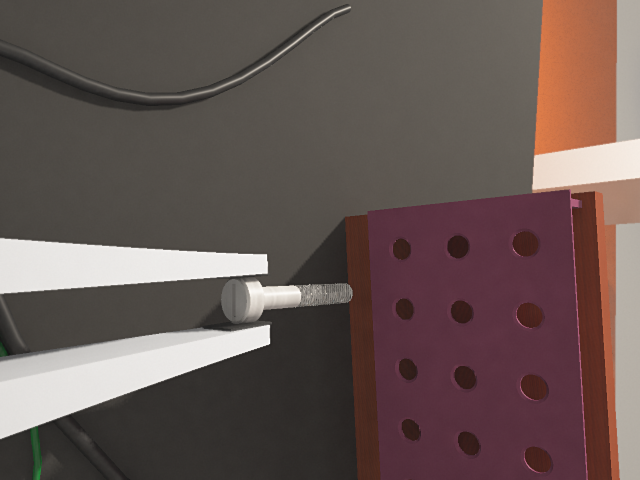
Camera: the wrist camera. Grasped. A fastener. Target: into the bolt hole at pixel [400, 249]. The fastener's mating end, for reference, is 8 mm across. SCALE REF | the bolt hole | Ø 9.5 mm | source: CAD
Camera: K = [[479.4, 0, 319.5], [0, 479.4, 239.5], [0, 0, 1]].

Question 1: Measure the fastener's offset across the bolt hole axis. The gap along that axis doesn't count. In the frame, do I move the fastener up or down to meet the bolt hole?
up
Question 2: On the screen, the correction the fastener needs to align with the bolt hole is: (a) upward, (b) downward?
(a) upward
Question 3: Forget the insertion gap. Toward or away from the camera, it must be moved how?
Toward the camera
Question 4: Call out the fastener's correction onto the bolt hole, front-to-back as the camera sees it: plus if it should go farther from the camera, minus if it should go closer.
-10 mm
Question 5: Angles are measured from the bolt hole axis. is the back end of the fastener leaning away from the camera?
yes
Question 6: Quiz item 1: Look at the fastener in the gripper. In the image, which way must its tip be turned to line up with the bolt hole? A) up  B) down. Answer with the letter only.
A
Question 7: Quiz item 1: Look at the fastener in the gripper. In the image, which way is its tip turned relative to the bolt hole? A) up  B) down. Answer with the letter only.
B
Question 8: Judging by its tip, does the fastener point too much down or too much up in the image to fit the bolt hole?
down
